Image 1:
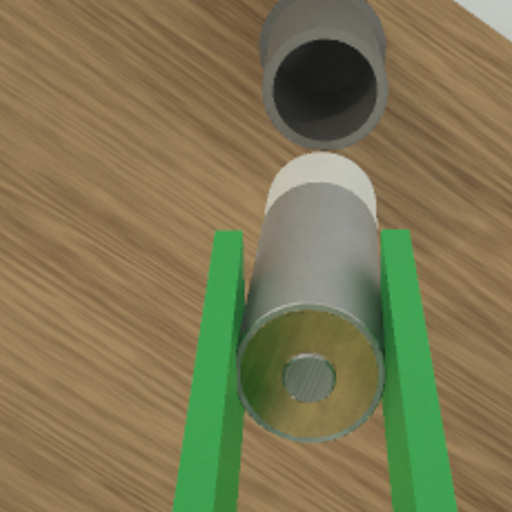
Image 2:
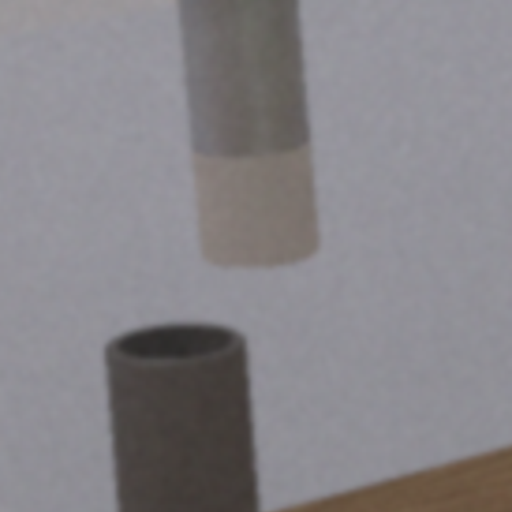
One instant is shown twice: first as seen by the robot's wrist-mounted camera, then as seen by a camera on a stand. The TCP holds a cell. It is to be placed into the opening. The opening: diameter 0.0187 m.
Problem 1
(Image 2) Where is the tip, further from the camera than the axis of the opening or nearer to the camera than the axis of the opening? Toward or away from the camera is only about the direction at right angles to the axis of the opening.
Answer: nearer
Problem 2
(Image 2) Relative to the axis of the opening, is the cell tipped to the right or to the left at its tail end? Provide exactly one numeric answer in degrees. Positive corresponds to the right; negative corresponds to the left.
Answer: -1
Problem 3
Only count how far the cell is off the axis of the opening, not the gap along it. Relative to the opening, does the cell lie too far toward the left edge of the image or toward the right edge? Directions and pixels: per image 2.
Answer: It lies too far toward the right edge.
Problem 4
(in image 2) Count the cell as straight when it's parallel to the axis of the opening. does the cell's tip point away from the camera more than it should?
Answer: yes
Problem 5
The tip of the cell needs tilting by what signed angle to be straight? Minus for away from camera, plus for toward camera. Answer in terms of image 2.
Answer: +2°
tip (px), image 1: (321, 203)
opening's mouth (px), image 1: (325, 90)
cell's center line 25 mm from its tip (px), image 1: (317, 255)
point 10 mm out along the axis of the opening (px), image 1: (325, 103)
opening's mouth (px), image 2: (175, 342)
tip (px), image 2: (260, 252)
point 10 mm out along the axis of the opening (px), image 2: (170, 279)
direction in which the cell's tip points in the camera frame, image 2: [0.10, 0.99, 0.07]
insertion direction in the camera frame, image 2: [0.08, 1.00, 0.04]
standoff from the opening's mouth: 0.0152 m
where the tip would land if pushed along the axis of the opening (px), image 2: (268, 349)
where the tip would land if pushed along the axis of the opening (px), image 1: (320, 177)
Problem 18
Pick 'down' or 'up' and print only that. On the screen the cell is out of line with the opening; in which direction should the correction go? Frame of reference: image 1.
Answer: up
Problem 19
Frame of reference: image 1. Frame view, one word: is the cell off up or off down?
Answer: down
